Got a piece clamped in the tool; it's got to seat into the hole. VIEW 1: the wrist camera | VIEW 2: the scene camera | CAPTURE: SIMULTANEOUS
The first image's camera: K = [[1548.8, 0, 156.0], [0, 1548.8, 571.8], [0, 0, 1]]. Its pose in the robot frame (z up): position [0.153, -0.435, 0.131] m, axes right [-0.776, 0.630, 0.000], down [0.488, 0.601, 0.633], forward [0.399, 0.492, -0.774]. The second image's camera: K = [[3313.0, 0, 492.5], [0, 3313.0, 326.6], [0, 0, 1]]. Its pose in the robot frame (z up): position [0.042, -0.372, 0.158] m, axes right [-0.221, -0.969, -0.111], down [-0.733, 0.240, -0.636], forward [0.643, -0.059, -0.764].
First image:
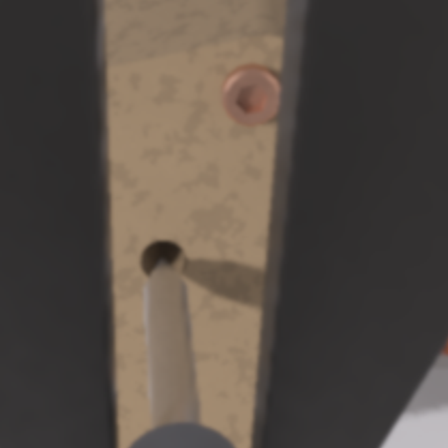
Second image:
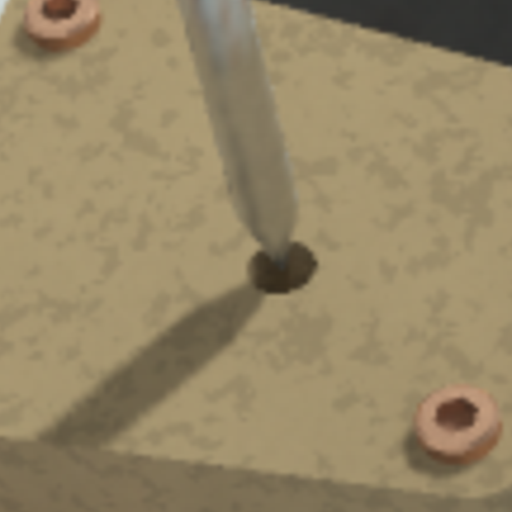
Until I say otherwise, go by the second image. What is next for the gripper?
Tilt the piece's rear end 2.3° away from the camera, pivoting on its tip. Then slide it straight in.
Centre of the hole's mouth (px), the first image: (163, 261)
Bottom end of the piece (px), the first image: (162, 261)
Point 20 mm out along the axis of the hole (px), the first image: (164, 358)
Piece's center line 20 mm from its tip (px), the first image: (170, 355)
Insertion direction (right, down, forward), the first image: [0.00, -0.63, 0.77]
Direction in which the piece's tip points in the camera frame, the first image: [-0.04, -0.62, 0.79]
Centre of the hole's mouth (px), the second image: (281, 267)
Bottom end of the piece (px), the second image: (282, 265)
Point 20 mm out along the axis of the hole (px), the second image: (234, 76)
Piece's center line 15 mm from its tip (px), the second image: (247, 130)
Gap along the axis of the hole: 0.2 mm
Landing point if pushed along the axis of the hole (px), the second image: (282, 266)
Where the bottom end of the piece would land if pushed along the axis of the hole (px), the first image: (162, 260)
